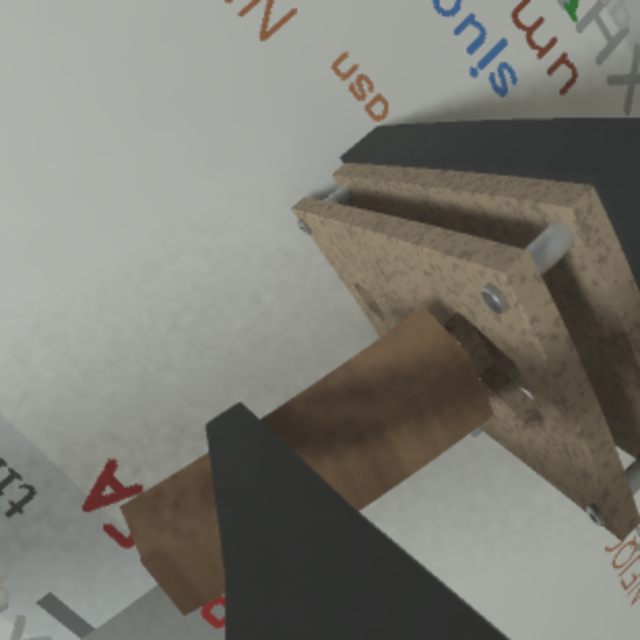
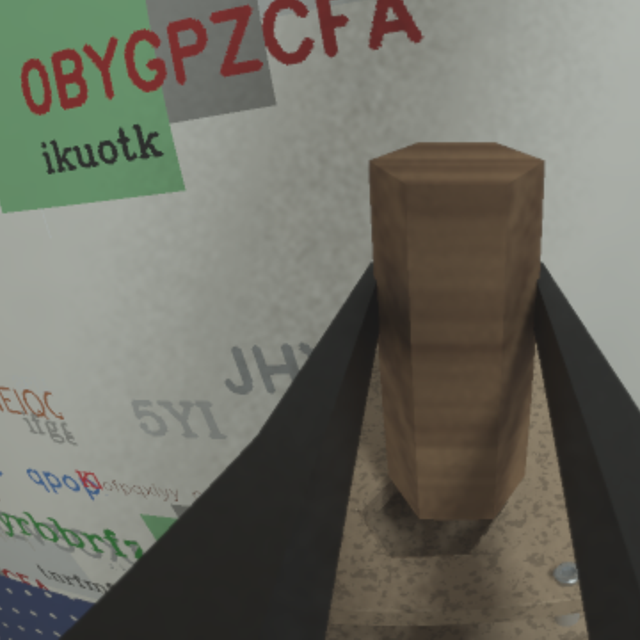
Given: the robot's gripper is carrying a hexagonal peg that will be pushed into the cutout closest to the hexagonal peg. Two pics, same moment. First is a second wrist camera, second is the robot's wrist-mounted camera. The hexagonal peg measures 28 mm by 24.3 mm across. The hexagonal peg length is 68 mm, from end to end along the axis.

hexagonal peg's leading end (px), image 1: [451, 365]
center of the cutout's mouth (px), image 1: [492, 372]
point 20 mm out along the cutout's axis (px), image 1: [417, 438]
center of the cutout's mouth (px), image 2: [431, 507]
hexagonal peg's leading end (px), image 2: [456, 477]
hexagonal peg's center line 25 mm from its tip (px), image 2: [456, 385]
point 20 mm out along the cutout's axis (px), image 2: [418, 440]
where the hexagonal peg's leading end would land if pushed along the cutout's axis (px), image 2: [459, 495]
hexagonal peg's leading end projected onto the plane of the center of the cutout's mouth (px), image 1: [472, 346]

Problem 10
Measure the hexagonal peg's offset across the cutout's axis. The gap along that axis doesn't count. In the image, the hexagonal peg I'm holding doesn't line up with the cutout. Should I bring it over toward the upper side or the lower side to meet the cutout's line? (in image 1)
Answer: lower

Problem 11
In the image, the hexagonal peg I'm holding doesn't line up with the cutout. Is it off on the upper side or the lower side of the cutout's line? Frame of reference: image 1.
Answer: upper

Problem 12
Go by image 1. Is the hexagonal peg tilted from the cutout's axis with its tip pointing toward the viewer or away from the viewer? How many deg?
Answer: 3° away

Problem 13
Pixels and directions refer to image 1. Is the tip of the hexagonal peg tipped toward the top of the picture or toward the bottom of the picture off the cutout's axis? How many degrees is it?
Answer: 5° down

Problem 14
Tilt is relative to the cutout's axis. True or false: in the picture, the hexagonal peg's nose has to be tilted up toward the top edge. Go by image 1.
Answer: True
